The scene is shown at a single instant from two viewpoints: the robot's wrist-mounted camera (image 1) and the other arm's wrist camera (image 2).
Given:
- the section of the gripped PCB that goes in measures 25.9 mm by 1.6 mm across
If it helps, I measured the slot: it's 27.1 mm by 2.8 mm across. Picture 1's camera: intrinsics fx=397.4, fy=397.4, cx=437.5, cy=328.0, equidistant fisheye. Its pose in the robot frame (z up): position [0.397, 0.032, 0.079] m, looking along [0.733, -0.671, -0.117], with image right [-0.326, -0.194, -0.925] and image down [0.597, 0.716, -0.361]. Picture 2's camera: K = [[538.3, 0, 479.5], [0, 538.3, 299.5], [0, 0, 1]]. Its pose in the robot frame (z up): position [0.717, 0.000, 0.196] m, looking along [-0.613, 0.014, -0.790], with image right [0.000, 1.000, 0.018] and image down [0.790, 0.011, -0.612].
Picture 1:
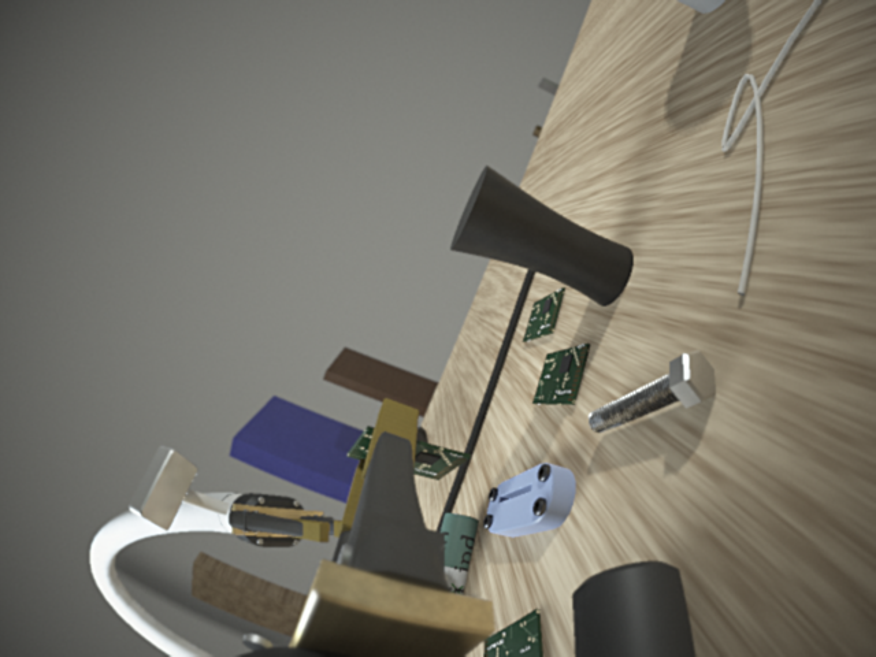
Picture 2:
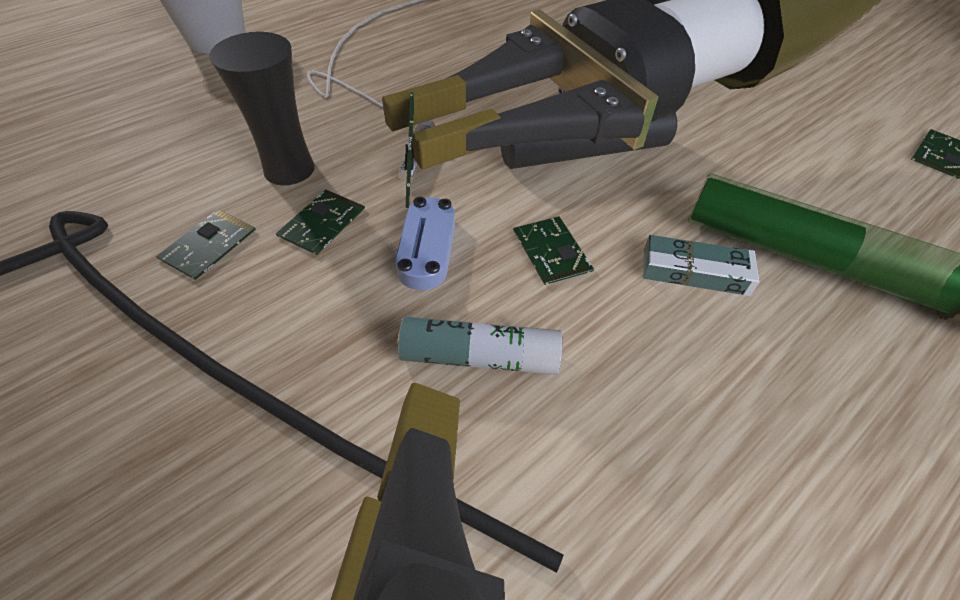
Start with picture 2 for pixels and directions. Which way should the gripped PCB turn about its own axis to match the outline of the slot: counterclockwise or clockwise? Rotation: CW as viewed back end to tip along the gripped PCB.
clockwise
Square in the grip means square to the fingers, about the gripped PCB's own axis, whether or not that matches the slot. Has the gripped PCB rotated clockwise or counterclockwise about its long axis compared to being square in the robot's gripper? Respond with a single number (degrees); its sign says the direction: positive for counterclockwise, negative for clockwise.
-26
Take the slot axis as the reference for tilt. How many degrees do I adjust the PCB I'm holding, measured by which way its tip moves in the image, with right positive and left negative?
8°
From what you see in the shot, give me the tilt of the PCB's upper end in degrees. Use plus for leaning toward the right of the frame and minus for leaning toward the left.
8°
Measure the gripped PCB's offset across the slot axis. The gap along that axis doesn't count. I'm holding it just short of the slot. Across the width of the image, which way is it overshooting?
To the left.
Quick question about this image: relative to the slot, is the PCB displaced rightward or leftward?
It's displaced leftward.
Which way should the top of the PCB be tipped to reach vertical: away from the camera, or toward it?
toward
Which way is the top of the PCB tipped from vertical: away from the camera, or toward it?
away
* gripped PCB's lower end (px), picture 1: (453, 468)
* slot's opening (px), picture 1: (514, 493)
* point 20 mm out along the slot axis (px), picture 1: (469, 481)
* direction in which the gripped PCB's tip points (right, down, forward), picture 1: [0.90, 0.34, 0.28]
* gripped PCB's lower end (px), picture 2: (407, 190)
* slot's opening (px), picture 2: (418, 236)
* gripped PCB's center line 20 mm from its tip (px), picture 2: (409, 150)
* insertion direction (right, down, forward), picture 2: [-0.02, 0.61, 0.79]
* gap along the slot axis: 27.4 mm
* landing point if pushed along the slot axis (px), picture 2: (412, 234)
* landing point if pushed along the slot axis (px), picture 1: (516, 486)
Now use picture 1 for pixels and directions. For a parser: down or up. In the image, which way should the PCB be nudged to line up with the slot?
down
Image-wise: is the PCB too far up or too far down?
Too far up
